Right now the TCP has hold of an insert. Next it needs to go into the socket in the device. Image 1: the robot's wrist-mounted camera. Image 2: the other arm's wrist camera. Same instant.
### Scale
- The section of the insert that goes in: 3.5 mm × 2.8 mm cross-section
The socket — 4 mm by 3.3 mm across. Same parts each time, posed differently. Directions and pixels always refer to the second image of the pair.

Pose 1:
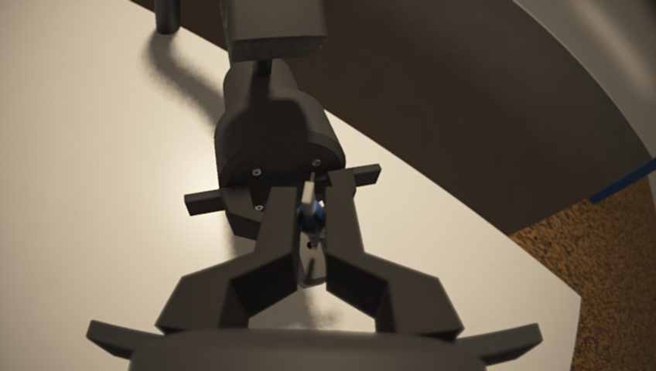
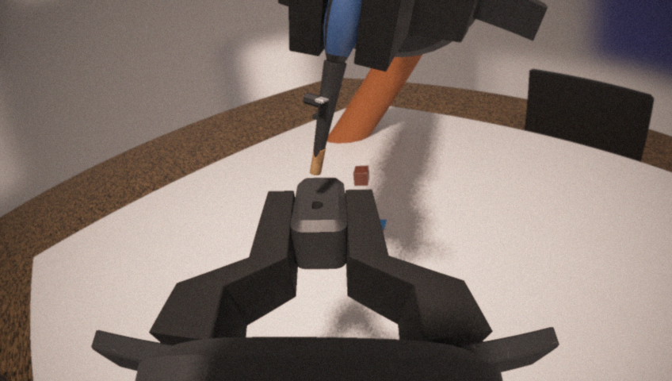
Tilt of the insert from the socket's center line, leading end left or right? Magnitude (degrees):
11.3° left
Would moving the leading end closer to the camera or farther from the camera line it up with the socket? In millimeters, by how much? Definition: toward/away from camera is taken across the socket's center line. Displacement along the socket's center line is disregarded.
3.1 mm closer

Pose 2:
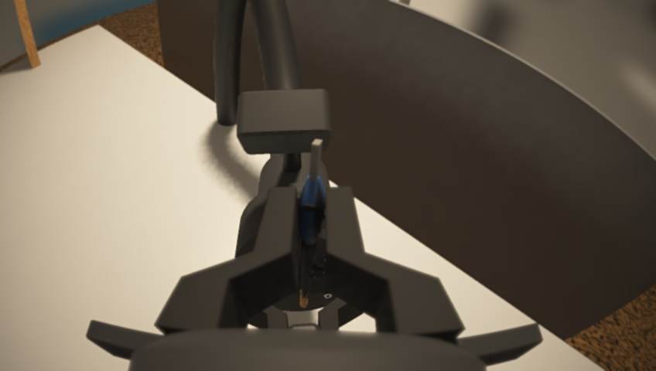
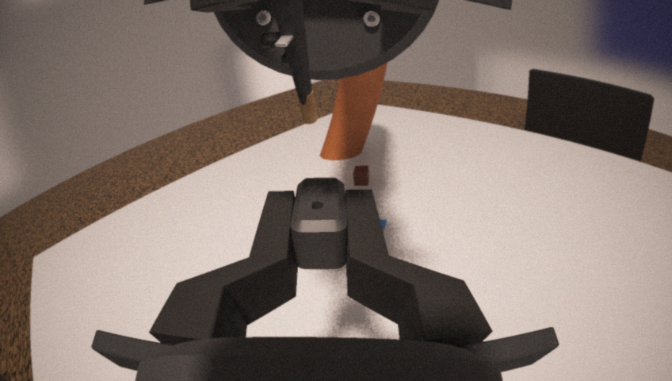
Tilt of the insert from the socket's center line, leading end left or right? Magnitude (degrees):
6.6° right
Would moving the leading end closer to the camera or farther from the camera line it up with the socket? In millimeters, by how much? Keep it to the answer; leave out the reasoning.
7.7 mm farther
